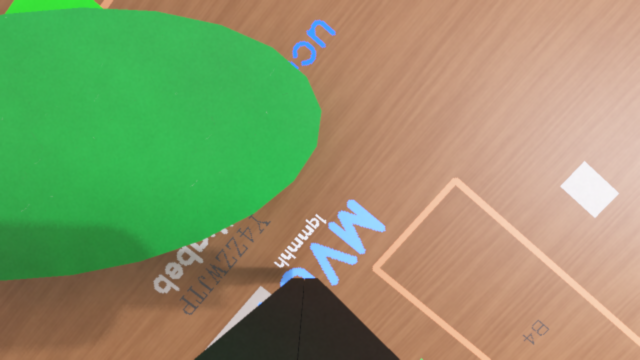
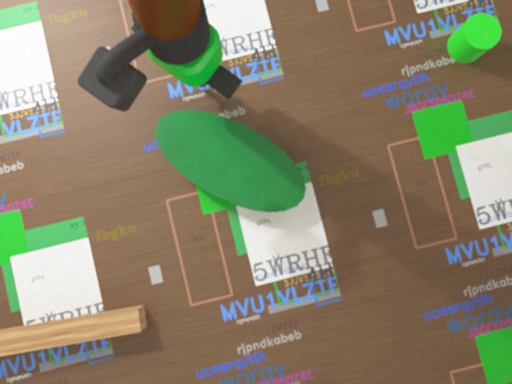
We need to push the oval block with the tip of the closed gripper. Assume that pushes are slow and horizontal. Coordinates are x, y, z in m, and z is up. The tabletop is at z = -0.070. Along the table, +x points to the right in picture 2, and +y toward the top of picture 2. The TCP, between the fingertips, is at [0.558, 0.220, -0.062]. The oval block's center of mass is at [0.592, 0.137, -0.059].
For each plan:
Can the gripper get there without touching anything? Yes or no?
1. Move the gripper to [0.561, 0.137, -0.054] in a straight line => No
